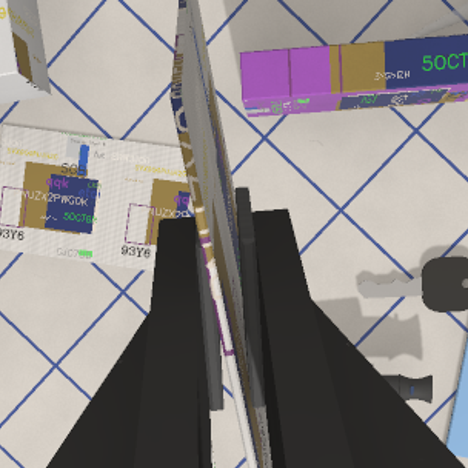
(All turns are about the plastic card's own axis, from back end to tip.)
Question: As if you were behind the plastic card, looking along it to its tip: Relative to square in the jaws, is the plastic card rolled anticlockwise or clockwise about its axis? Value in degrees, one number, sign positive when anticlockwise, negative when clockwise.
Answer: 7
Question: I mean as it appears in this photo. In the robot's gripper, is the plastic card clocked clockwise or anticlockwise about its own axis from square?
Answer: Anticlockwise
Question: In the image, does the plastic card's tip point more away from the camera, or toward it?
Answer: Away
